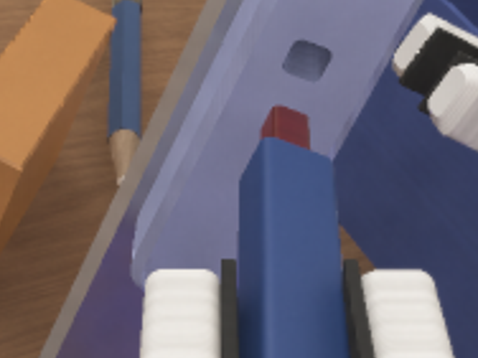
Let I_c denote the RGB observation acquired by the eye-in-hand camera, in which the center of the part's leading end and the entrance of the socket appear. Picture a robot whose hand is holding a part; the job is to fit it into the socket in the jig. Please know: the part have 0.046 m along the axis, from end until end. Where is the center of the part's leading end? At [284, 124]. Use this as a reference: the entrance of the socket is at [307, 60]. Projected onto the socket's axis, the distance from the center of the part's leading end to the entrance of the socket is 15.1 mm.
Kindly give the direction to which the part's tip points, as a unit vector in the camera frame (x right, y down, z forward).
[0.03, -0.47, 0.88]

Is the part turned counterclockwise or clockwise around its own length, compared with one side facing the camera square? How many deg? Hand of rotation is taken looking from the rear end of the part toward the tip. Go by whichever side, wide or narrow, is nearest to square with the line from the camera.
clockwise, 26°

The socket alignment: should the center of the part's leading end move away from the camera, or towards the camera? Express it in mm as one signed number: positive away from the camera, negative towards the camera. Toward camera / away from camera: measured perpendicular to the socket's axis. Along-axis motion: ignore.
0.3

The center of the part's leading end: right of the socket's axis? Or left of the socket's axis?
left

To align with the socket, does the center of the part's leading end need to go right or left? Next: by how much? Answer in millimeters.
right, 3.2 mm

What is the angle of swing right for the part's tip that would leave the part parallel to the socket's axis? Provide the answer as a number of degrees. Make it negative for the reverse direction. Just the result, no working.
0

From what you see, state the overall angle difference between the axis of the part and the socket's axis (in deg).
0°
